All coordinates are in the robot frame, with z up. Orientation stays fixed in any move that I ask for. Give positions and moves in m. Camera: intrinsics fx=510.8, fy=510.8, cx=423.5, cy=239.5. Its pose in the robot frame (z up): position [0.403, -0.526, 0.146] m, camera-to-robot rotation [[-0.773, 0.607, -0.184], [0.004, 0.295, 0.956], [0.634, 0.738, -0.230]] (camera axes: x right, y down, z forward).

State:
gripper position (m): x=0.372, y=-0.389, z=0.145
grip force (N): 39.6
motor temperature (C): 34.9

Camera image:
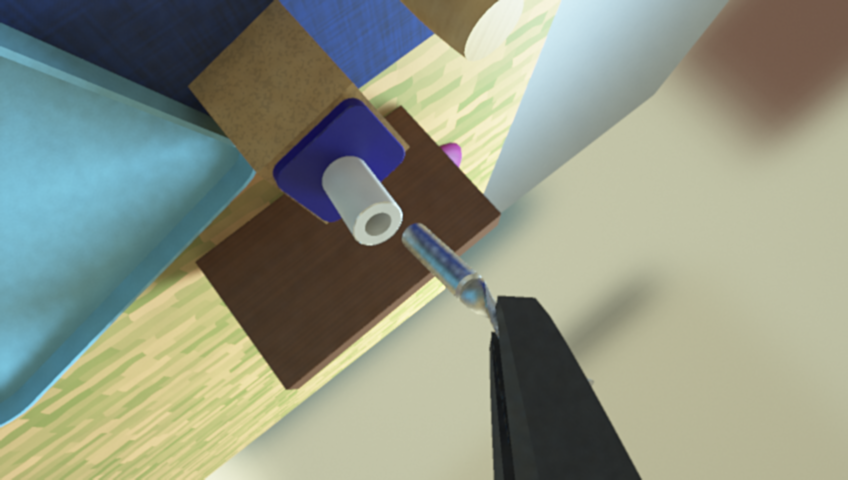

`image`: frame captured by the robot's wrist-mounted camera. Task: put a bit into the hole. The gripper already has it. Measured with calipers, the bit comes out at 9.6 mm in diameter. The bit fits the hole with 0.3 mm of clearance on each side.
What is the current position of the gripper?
x=0.372, y=-0.389, z=0.145
